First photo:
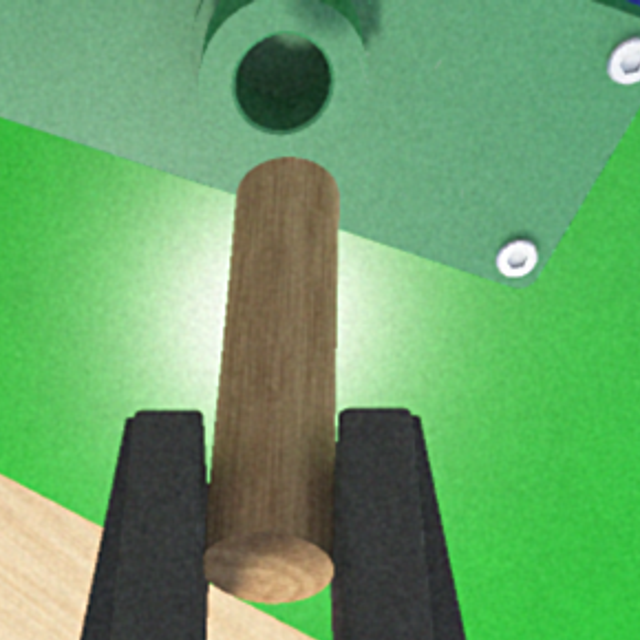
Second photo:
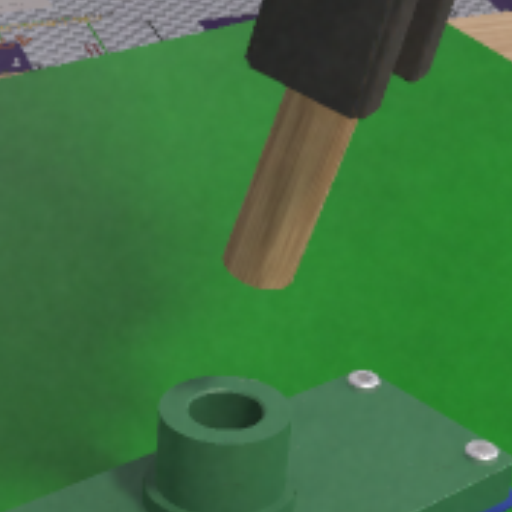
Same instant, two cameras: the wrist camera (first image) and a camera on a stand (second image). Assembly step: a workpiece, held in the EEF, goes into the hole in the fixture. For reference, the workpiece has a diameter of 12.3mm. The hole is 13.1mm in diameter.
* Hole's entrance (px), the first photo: (282, 84)
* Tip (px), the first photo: (287, 199)
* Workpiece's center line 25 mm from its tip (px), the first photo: (278, 354)
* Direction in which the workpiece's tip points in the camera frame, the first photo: [0.12, -0.82, 0.56]
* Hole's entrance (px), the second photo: (226, 408)
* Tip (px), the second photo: (258, 266)
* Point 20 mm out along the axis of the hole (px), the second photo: (233, 309)
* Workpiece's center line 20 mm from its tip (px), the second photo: (295, 173)
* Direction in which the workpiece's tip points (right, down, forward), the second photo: [-0.39, 0.75, 0.53]
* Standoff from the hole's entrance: 29.4 mm
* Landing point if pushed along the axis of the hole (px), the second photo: (246, 414)
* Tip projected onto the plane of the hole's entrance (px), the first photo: (285, 112)
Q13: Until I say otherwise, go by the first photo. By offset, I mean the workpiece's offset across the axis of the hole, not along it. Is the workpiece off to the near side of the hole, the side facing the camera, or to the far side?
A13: far
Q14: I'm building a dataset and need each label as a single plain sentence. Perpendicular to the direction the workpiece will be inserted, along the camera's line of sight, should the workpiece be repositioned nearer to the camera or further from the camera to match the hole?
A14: It should be repositioned nearer to the camera.
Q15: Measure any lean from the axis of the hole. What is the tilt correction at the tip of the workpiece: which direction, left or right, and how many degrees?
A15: Left, 3°
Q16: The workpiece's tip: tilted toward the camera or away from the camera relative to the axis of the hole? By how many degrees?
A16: Toward, 16 deg
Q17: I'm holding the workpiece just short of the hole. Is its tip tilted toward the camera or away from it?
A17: Toward the camera.
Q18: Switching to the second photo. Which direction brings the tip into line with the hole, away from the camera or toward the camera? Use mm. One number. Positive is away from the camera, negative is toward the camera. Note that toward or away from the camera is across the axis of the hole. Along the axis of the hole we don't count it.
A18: +1.3
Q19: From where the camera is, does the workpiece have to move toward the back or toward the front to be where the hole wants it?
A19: back
